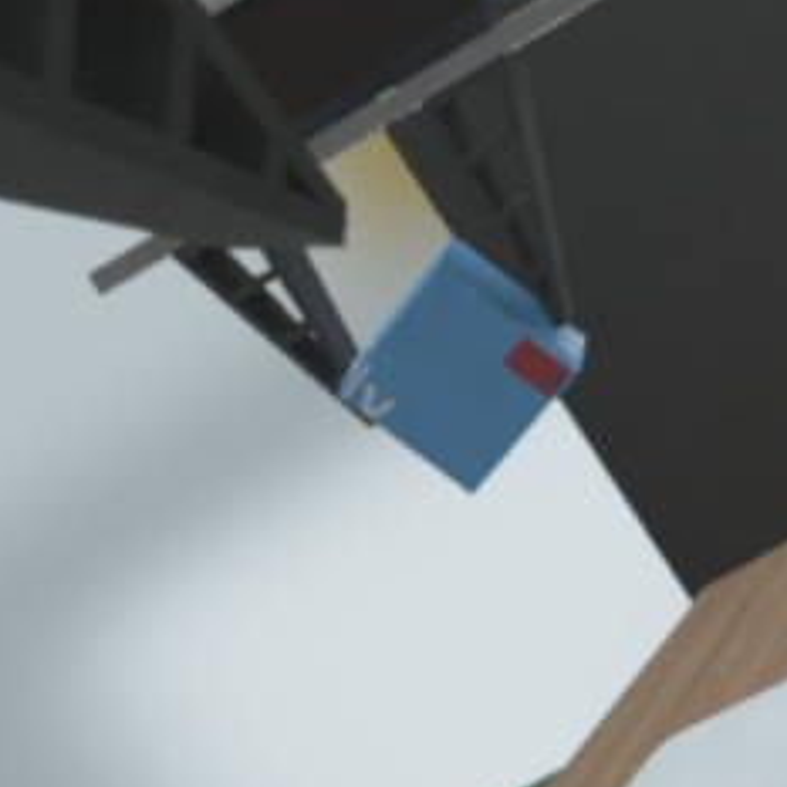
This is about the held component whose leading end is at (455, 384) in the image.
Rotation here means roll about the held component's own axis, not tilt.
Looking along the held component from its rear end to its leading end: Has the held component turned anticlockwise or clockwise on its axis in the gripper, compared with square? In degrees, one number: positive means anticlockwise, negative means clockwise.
-22

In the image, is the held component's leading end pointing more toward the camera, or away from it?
toward
